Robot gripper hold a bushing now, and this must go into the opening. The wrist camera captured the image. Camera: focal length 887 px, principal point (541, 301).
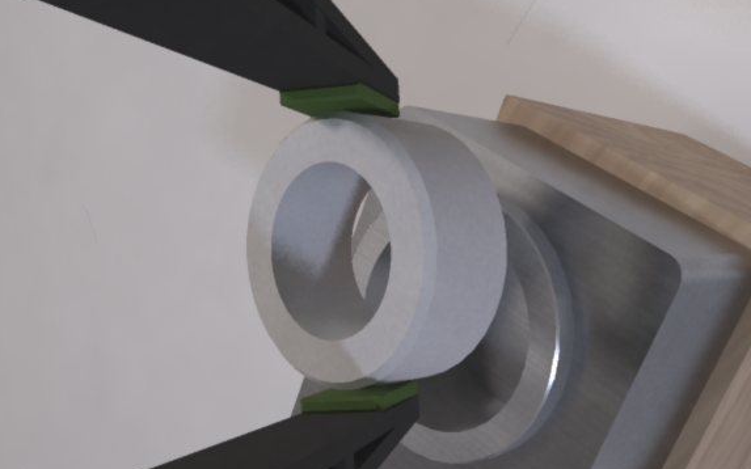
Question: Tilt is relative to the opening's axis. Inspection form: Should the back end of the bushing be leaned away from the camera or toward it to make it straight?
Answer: The back end should be leaned 2° toward the camera.
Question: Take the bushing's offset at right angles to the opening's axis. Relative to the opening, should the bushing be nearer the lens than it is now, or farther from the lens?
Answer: Farther
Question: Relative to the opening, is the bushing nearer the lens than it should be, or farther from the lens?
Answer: Nearer
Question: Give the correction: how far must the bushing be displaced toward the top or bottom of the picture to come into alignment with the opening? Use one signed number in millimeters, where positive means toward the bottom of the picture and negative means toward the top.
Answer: +12.4 mm
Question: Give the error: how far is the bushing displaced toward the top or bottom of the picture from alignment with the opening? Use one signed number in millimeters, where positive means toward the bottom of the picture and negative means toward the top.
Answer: -12.4 mm
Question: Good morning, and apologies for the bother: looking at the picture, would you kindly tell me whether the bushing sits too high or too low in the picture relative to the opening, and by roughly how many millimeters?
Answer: Too high, by 12.4 mm
